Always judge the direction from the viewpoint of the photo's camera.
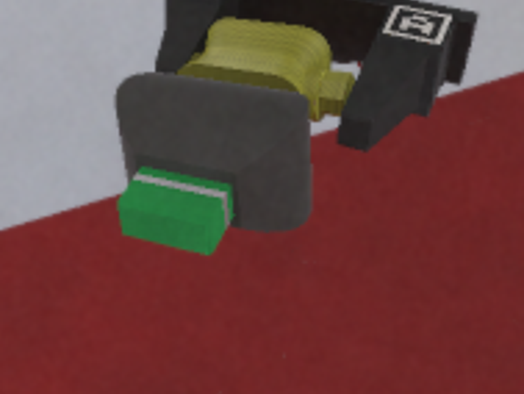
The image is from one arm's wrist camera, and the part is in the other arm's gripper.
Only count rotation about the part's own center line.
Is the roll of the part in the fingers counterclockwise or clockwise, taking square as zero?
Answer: Counterclockwise
